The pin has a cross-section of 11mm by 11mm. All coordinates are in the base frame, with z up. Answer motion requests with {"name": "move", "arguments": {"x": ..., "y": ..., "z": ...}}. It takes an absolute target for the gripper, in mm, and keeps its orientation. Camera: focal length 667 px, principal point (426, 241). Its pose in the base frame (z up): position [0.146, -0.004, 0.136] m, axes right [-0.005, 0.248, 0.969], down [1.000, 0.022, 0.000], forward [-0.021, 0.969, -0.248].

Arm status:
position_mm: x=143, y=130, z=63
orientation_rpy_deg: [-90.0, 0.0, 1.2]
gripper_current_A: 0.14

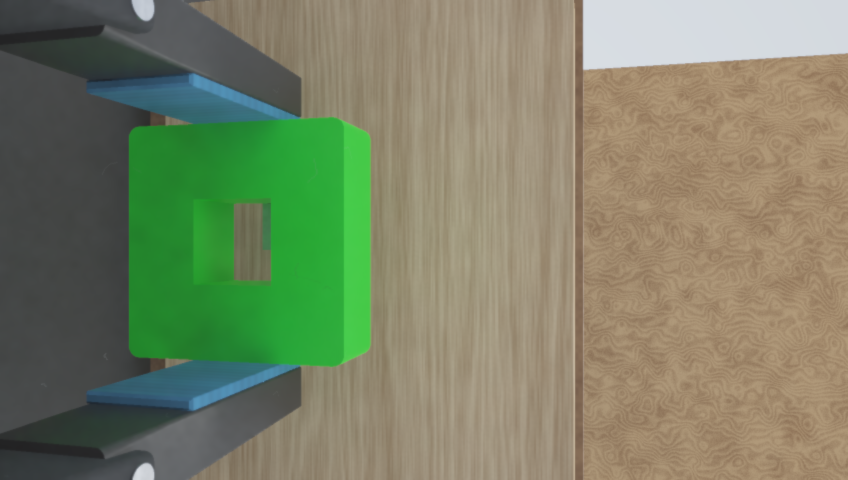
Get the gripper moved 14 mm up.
{"name": "move", "arguments": {"x": 143, "y": 130, "z": 77}}
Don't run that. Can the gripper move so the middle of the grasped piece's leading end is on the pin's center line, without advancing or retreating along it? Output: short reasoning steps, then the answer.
Now at x=143, y=130, z=63
Move by x=-4, y=0, z=3
x: 143 - 4 = 139
y: 130 + 0 = 130
z: 63 + 3 = 66
Answer: {"name": "move", "arguments": {"x": 139, "y": 130, "z": 66}}
